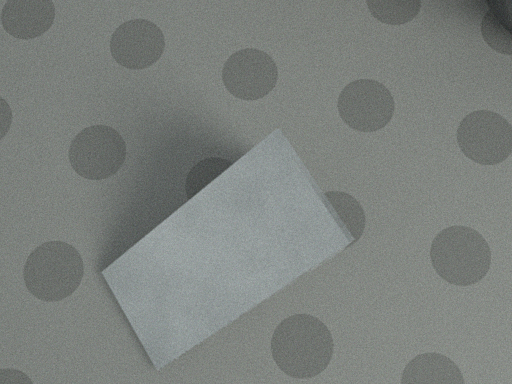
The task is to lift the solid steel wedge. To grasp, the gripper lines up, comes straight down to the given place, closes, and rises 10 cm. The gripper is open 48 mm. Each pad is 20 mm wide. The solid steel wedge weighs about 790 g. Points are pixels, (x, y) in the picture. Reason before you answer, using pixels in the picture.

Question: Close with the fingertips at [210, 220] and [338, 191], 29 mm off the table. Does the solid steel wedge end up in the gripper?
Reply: Way in: a finger hits the solid steel wedge at [202, 191].
Answer: No.
